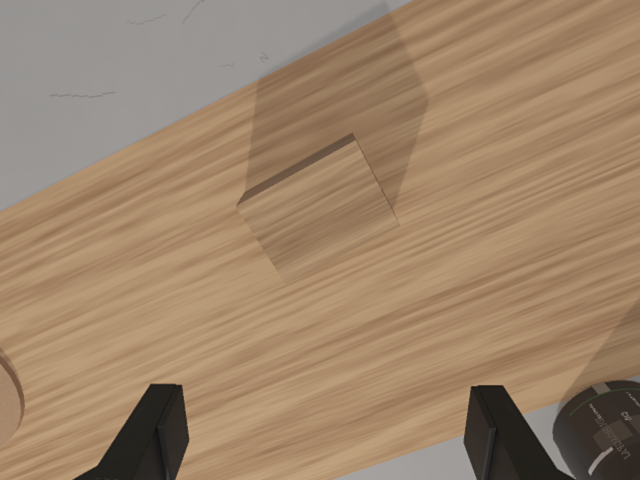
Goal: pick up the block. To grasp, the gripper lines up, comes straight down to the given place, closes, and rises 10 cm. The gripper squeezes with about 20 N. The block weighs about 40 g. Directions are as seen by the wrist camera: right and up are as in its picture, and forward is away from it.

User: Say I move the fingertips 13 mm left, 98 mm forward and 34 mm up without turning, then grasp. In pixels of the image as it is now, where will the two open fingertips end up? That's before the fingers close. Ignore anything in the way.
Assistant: (216, 272) and (378, 272)

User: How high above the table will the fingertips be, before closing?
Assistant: 15 mm

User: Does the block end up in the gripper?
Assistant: No.

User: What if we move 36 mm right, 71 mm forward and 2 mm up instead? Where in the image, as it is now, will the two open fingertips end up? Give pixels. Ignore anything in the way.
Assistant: (314, 348) and (498, 349)

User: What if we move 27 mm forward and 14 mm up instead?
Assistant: (209, 342) and (441, 343)
